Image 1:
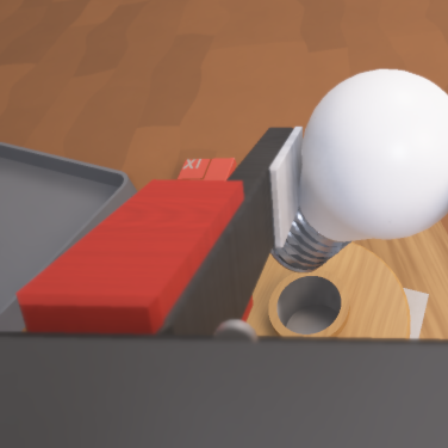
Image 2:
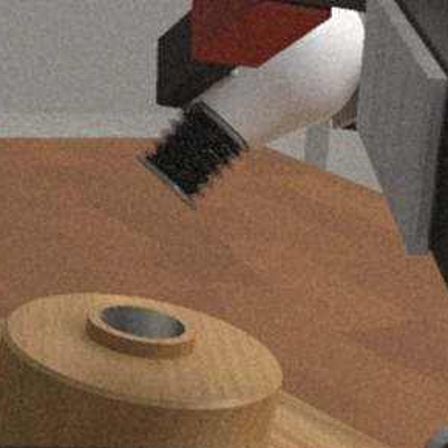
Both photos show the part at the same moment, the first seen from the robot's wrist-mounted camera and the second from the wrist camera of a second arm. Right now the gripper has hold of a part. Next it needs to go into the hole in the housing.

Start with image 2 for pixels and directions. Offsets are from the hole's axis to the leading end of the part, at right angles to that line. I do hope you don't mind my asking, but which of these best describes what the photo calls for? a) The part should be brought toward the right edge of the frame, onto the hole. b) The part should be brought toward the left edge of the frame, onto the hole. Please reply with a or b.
a

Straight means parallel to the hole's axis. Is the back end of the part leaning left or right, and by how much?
Right, 32°

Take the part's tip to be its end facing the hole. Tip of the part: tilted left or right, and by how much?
Left by 32°

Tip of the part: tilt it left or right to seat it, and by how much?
Right by 32°

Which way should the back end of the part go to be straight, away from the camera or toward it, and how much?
Toward the camera, 12 degrees.
